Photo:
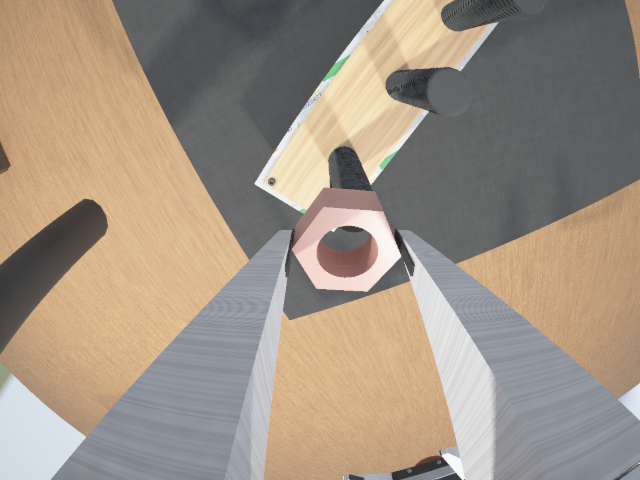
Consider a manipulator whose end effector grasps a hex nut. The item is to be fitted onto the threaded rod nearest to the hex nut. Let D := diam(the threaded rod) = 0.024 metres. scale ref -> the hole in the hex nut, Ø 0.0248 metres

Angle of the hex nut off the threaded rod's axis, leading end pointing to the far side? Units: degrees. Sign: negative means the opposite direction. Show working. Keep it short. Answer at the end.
Leading end at (344, 228)
20 mm back along its center line: (347, 252)
If it were straight, that would be at (347, 251)
The difference has a component of 0.6 px to the far side
At about 2.12 px/mm, that's 0.6 / 2.12 = 0.3 mm
Its back end leans asin(0.3 / 20) = 1° that way, so its leading end points to the near side
=> -1
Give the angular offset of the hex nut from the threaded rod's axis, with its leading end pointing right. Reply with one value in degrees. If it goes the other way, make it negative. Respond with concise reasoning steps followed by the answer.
Leading end at (344, 228)
20 mm back along its center line: (347, 252)
If it were straight, that would be at (347, 251)
The difference has a component of 0.4 px left
At about 2.51 px/mm, that's 0.4 / 2.51 = 0.2 mm
Its back end leans asin(0.2 / 20) = 1° that way, so its leading end points right
=> +1
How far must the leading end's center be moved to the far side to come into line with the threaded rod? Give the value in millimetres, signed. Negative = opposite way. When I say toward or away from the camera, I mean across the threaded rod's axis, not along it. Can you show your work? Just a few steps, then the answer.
Leading end at (344, 228), threaded rod at (355, 212)
Gap along the axis ≈ 10.8 mm
Pushed straight on, it lands at (343, 218)
Its miss has a component of 3.6 px to the far side
Scale that way ≈ 1.86 px/mm
Offset = 3.6 / 1.86 = 1.9 mm
=> -1.9
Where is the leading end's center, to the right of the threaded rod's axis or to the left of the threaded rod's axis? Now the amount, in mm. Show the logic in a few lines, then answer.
Leading end at (344, 228), threaded rod at (355, 212)
Gap along the axis ≈ 10.8 mm
Pushed straight on, it lands at (343, 218)
Its miss has a component of 13.4 px left
Scale that way ≈ 2.06 px/mm
Offset = 13.4 / 2.06 = 6.5 mm
=> 6.5 mm left
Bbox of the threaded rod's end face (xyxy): [333, 191, 377, 231]
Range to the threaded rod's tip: 14.8 cm
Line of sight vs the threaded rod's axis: 25°
